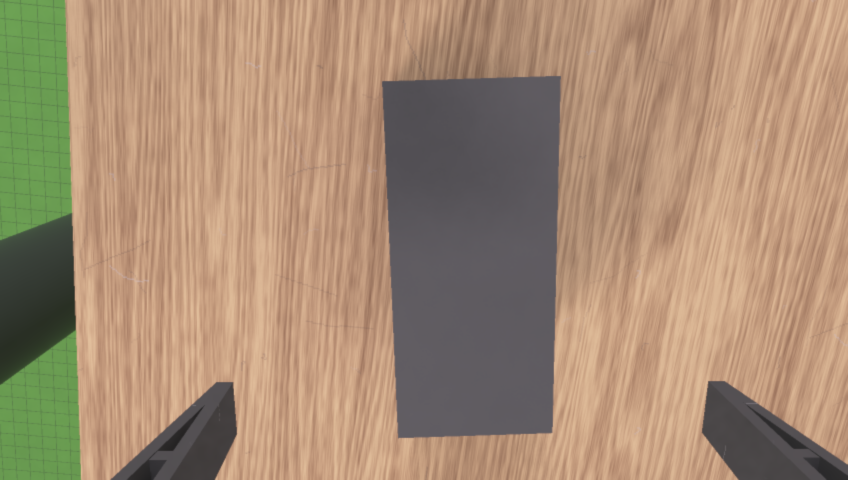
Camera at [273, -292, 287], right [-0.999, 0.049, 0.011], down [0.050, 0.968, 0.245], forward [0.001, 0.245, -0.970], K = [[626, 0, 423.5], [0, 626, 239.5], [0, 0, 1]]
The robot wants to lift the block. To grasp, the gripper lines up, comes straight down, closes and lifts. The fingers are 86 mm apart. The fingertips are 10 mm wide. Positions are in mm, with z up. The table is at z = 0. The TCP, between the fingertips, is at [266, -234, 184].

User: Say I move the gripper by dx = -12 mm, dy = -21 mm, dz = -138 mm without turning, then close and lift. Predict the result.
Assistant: It's held firmly, and lifts cleanly.

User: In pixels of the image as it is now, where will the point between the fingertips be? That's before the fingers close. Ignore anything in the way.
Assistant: [469, 178]

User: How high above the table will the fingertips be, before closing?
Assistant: 46 mm

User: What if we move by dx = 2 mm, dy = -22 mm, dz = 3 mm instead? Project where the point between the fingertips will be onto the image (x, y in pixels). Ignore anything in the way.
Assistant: [458, 299]
